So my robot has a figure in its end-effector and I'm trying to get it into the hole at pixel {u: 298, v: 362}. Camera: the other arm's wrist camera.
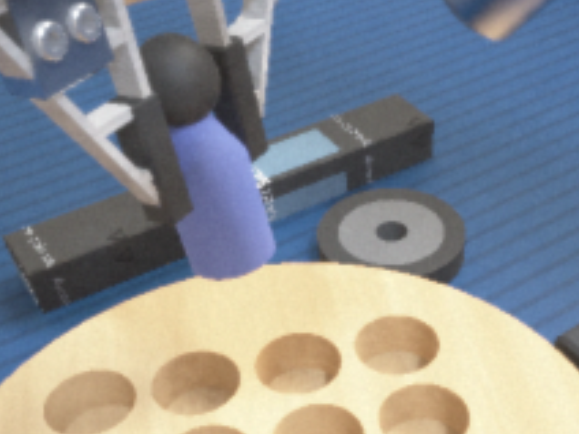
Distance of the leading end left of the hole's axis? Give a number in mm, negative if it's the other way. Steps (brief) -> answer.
Leading end at [234, 257], hole at [298, 362]
Gap along the axis ≈ 29.0 mm
Pushed straight in, it lands at [251, 345]
Its miss has a component of 43.8 px left
Scale that way ≈ 3.87 px/mm
Offset = 43.8 / 3.87 = 11.3 mm
Answer: 11.3
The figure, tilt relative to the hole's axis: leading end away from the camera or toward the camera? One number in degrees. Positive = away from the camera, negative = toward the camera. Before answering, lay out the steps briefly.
If it were straight, the figure would be seen about 52° from end-on
It's seen about 62° from end-on
Its back end leans 62 - 52 = 10° away from the camera, so its leading end points toward the camera
Answer: -10
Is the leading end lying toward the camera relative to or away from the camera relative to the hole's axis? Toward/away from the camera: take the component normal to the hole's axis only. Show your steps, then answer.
Leading end at [234, 257], hole at [298, 362]
Gap along the axis ≈ 29.0 mm
Pushed straight in, it lands at [251, 345]
Its miss has a component of 24.4 px away from the camera
Scale that way ≈ 2.69 px/mm
Offset = 24.4 / 2.69 = 9.1 mm
Answer: Away
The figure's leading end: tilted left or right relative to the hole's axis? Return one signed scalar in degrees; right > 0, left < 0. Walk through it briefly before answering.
Leading end at [234, 257]
50 mm back along its center line: [161, 41]
If it were straight, that would be at [194, 52]
The difference has a component of 32.1 px left
At about 5.17 px/mm, that's 32.1 / 5.17 = 6.2 mm
Its back end leans asin(6.2 / 50) = 7° that way, so its leading end points right
Answer: 7
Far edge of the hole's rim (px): [292, 333]
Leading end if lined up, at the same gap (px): [286, 275]
